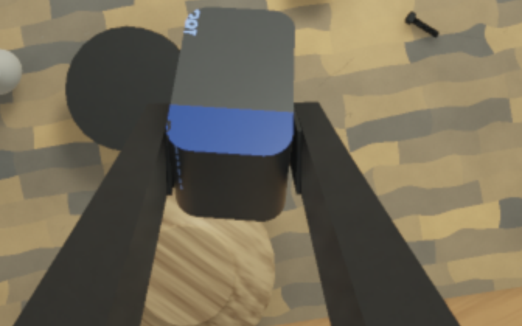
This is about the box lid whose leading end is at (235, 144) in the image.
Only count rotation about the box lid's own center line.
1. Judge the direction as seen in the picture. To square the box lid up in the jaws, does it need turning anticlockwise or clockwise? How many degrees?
5° anticlockwise

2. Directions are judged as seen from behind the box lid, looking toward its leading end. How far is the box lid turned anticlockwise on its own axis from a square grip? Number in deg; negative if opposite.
-5

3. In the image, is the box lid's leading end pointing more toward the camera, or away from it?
away
